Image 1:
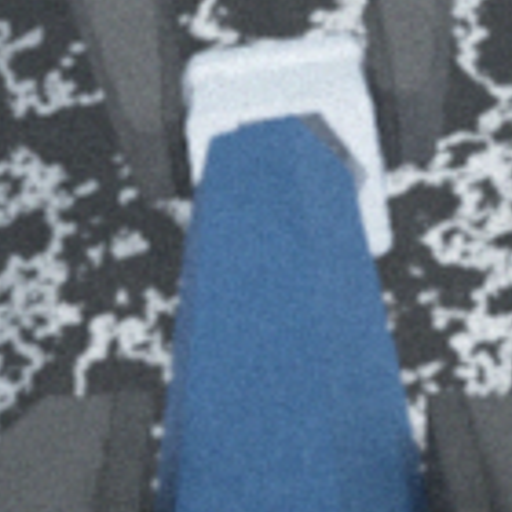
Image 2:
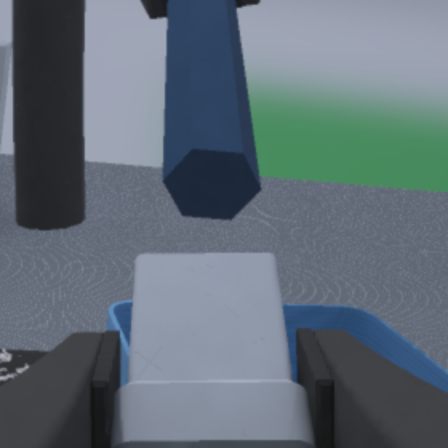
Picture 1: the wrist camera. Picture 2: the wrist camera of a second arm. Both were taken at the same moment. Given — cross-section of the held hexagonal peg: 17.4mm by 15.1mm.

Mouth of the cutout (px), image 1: [289, 184]
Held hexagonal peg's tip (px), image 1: [270, 194]
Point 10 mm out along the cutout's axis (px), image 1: [291, 208]
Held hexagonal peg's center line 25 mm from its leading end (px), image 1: [274, 268]
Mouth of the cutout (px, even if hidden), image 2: [205, 297]
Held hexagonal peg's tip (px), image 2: [212, 185]
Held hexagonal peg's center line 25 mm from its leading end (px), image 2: [207, 105]
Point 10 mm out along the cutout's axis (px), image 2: [203, 250]
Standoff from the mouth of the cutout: 21.0 mm
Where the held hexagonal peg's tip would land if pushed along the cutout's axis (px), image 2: [216, 275]
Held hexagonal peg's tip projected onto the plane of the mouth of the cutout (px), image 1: [268, 146]

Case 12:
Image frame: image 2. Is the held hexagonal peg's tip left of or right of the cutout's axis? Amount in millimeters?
1.9 mm right

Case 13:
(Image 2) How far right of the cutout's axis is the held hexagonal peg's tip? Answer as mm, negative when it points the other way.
1.9

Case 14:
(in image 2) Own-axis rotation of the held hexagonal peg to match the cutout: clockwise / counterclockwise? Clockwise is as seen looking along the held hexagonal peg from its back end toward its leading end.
Clockwise

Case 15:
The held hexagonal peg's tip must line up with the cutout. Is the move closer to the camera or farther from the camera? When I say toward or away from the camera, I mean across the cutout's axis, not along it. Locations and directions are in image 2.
Farther
